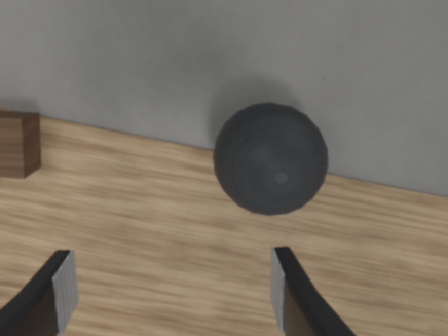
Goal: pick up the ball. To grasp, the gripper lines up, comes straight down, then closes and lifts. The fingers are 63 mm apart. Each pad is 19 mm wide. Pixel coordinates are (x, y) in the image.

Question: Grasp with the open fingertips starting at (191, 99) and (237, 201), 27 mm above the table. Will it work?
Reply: No
